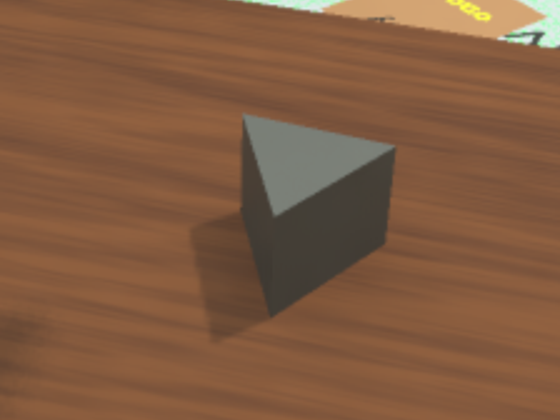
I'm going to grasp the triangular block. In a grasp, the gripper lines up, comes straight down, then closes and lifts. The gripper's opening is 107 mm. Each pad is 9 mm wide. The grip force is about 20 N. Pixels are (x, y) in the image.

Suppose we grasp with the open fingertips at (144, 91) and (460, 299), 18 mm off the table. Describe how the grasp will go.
It's held firmly, and lifts cleanly.
